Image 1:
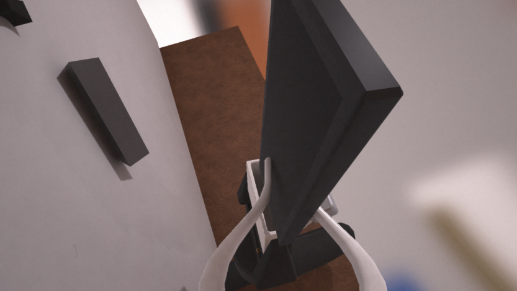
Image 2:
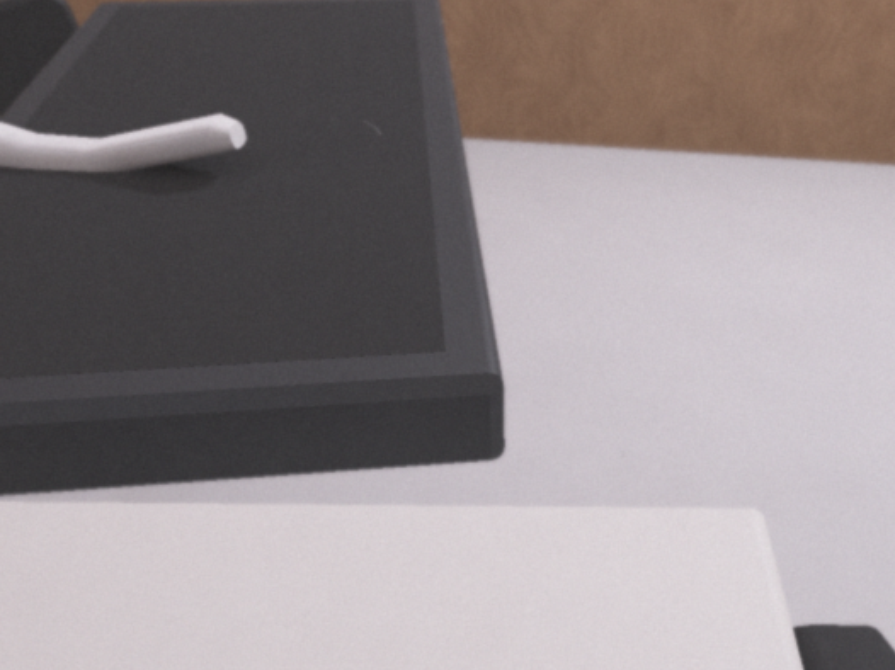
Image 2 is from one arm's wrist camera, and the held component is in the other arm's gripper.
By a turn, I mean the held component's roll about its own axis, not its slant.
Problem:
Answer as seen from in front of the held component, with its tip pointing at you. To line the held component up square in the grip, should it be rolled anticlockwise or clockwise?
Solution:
anticlockwise

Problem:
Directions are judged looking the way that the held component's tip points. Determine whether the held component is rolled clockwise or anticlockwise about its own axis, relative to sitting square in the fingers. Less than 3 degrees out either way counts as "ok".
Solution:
anticlockwise
